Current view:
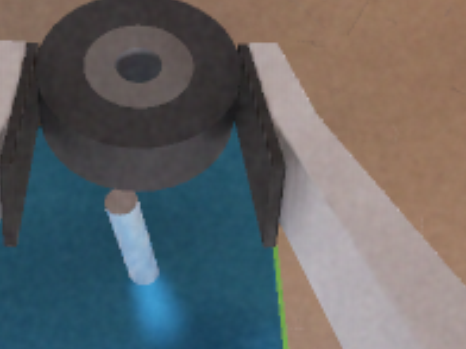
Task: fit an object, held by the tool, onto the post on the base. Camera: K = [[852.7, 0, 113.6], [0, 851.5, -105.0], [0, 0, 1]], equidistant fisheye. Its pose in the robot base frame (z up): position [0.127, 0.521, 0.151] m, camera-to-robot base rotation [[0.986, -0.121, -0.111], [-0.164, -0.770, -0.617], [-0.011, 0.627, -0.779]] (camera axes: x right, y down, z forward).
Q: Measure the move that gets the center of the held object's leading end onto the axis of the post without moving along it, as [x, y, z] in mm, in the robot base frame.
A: [-8.0, 0.0, 0.1]

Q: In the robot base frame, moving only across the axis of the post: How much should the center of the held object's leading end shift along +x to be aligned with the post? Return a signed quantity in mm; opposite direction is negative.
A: -8.0

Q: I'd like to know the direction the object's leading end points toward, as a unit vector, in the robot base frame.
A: [-0.17, -0.99, 0.02]

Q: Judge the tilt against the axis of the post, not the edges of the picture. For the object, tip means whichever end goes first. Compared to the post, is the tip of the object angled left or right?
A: Left.

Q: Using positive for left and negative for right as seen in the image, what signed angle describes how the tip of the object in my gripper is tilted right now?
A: 10°

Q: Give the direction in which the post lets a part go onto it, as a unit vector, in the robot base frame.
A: [0.00, -1.00, 0.00]
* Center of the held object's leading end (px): (137, 113)
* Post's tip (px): (121, 201)
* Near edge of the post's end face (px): (124, 214)
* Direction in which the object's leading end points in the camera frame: [0.00, 0.79, 0.61]
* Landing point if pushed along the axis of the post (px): (158, 197)
